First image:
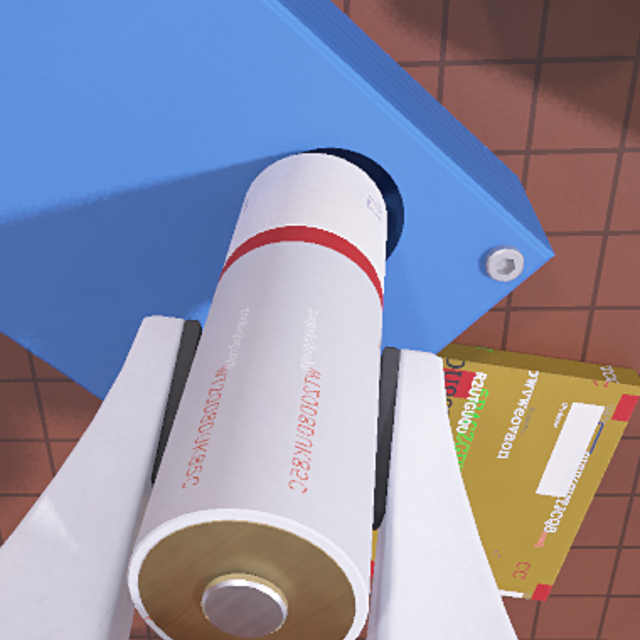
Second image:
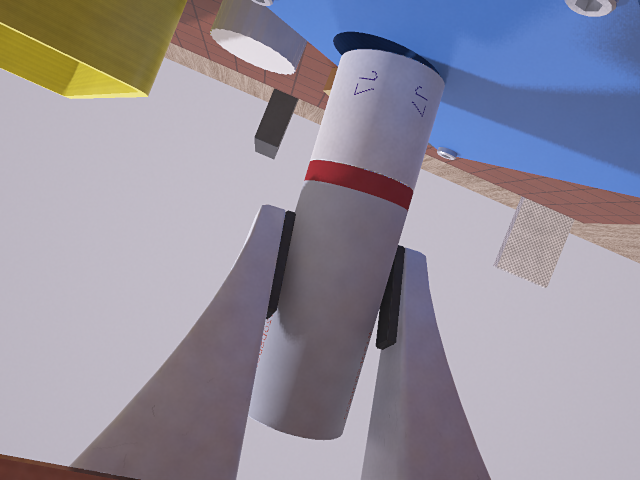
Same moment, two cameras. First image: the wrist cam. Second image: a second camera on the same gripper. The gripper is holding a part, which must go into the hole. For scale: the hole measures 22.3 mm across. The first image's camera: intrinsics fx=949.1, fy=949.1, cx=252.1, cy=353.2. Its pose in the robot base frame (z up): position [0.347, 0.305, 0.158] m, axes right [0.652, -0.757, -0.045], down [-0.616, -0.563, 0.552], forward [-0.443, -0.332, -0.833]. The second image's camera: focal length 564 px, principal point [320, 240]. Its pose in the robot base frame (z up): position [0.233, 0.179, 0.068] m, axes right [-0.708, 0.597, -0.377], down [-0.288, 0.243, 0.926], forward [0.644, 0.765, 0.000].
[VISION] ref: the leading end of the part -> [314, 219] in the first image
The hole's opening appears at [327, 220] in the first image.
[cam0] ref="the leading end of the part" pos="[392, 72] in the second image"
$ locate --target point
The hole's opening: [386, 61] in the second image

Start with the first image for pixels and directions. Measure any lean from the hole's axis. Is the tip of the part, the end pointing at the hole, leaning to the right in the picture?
Yes

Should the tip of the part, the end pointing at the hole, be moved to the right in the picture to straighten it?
No

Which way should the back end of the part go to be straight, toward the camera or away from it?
Toward the camera, by 1.9°.

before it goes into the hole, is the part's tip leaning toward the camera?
yes

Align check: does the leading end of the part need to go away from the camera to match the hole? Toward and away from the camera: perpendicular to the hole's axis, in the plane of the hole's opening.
Yes

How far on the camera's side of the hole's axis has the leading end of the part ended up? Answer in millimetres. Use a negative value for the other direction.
+1

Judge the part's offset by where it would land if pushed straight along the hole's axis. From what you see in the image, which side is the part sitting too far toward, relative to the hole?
The left

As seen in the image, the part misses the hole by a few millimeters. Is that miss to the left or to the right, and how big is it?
To the left, 2 mm
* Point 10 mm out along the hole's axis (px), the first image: [329, 251]
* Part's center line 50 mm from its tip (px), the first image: [273, 446]
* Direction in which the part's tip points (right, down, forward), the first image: [0.14, -0.58, 0.80]
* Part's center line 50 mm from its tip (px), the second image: [319, 317]
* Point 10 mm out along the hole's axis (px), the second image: [366, 109]
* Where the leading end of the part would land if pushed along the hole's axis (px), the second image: [394, 67]
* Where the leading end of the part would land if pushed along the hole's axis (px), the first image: [314, 216]
